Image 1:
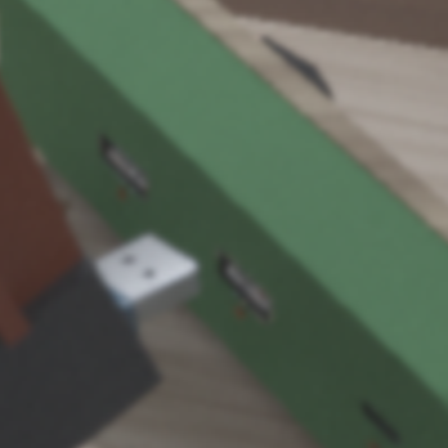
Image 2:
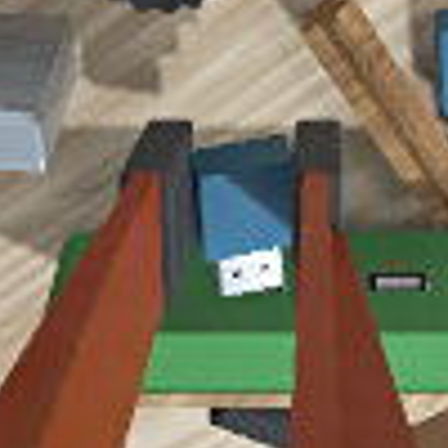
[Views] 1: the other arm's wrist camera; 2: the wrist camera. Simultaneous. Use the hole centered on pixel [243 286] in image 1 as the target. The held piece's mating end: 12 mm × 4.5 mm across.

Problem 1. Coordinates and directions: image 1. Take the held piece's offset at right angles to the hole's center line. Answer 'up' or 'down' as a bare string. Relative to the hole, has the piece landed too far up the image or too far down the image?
up
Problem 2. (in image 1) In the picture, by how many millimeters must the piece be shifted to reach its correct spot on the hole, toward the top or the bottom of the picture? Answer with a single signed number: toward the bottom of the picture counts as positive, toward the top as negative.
+7.3 mm
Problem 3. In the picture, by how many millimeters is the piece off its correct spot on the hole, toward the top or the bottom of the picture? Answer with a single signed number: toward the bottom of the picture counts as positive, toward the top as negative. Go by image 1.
-7.3 mm
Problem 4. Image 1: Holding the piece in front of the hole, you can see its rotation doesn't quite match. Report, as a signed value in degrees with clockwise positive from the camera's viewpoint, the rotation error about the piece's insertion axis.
-16.3 degrees
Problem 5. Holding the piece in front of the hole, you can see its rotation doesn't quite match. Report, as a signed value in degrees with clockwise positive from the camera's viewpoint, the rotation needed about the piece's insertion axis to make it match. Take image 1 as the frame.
+16.3 degrees
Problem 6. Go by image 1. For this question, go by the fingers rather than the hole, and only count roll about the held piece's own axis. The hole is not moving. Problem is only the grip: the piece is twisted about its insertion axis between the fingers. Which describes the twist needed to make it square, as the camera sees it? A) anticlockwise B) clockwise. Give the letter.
B
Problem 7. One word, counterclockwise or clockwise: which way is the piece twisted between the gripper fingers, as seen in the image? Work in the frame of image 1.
counterclockwise
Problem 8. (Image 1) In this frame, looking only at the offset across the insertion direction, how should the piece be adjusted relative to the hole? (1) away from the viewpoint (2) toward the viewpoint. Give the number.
1
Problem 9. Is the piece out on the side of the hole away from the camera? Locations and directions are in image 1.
No
